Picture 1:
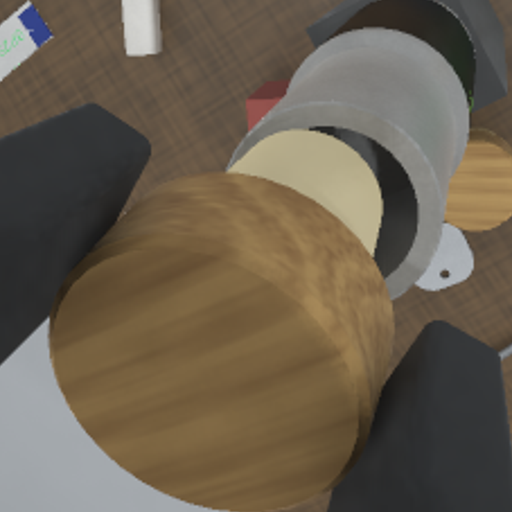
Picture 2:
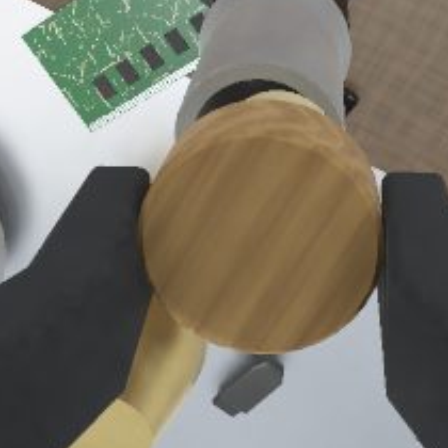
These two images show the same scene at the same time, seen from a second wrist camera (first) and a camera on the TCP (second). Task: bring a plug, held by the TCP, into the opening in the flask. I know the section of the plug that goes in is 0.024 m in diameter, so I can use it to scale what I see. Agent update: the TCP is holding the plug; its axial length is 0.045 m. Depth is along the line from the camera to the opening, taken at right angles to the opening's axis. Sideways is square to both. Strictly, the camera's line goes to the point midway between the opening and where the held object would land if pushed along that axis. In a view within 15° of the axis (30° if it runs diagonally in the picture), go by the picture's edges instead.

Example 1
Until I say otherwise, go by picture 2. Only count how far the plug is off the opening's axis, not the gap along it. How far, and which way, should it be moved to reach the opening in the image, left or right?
4 mm left
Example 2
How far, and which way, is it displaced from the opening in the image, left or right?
4 mm right
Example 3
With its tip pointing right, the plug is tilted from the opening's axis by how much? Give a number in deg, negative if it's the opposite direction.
1
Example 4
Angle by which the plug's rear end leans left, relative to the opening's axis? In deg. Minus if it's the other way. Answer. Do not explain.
1
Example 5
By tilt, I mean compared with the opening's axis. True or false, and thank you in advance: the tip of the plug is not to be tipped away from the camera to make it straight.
True
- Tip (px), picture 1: (307, 201)
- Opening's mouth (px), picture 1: (330, 212)
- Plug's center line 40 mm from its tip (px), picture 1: (214, 364)
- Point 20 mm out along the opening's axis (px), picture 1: (302, 266)
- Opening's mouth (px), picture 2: (259, 142)
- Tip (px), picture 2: (278, 146)
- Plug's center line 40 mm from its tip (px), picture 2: (261, 235)
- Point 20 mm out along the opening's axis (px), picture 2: (250, 194)
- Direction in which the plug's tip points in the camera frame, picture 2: [0.01, -0.26, 0.96]
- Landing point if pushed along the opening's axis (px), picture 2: (278, 143)
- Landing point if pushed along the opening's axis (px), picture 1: (309, 197)
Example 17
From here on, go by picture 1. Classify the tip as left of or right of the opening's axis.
Left
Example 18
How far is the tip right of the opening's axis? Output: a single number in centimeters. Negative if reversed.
-0.4
